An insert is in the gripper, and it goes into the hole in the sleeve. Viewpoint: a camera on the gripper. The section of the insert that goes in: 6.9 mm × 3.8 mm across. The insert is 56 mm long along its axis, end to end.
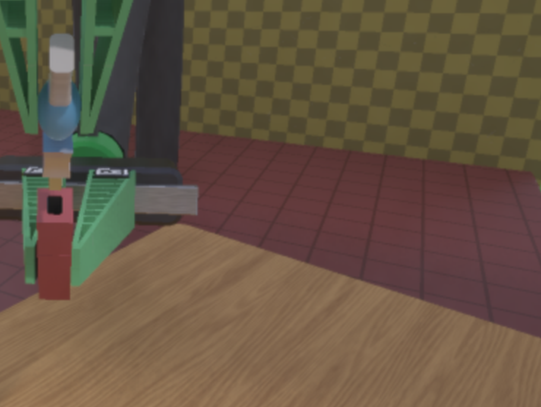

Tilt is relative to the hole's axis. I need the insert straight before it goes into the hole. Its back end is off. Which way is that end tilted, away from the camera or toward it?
Toward the camera.
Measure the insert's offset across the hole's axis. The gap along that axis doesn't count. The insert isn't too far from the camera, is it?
Yes, it is.
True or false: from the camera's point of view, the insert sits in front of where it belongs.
False
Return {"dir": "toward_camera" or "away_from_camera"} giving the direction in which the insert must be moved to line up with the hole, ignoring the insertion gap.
{"dir": "toward_camera"}
